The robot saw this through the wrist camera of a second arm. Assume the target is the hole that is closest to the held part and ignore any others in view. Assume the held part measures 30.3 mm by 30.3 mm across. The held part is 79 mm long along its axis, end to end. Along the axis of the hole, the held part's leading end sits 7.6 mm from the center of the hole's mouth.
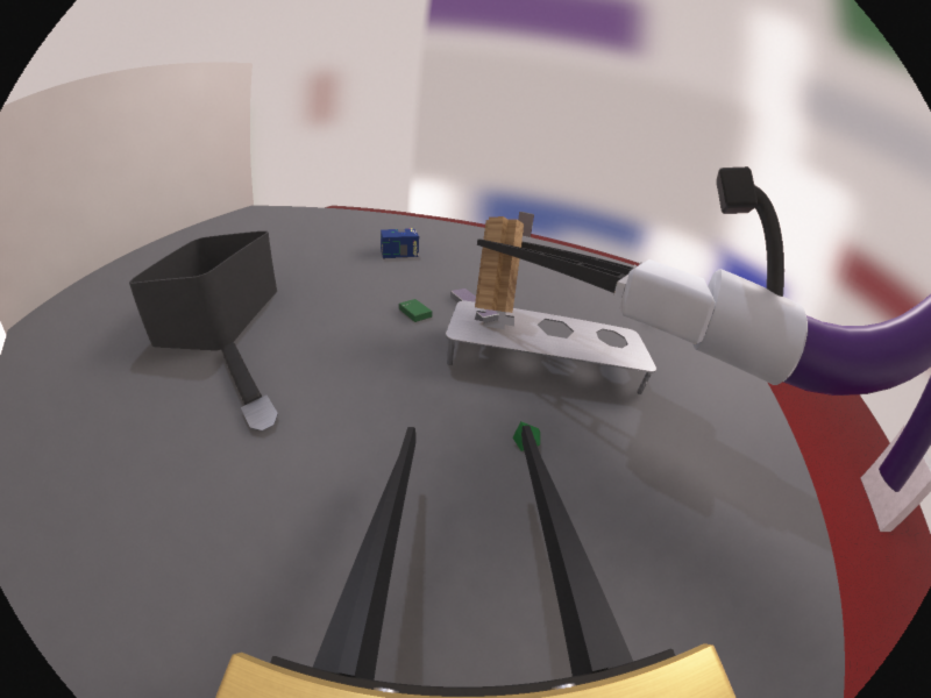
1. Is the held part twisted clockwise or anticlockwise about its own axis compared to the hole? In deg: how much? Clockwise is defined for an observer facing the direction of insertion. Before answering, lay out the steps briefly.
Across its tip, its midline runs from [478, 308] to [508, 312]
Matched to the hole, that would run from [476, 307] to [510, 312]
So it's rolled about 30° clockwise
Answer: clockwise, 30 degrees

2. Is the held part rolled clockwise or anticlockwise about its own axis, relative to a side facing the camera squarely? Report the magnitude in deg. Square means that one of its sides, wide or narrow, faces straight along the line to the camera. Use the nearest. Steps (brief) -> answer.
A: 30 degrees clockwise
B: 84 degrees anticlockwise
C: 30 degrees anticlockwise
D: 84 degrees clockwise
Across its tip, its midline runs from [478, 308] to [508, 312]
Square to the camera, that would run from [476, 307] to [510, 312]
So it's rolled about 30° clockwise
Answer: A

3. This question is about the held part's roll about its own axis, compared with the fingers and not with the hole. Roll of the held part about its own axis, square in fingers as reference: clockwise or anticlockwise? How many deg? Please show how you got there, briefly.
Across its tip, its midline runs from [478, 308] to [508, 312]
Square in the fingers, that would run from [479, 308] to [508, 312]
So it's rolled about 2° anticlockwise
Answer: anticlockwise, 2 degrees

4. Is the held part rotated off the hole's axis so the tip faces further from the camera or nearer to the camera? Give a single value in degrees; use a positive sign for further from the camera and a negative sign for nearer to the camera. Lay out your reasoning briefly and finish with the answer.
If it were straight, the held part would be seen about 63° from end-on
It's seen about 89° from end-on
Its rear end leans 89 - 63 = 26° further from the camera, so its tip points nearer to the camera
Answer: -26
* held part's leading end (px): [493, 310]
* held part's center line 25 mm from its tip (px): [497, 281]
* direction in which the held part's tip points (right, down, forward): [-0.13, 0.98, 0.14]
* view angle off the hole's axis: 61 degrees
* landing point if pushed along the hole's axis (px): [492, 317]
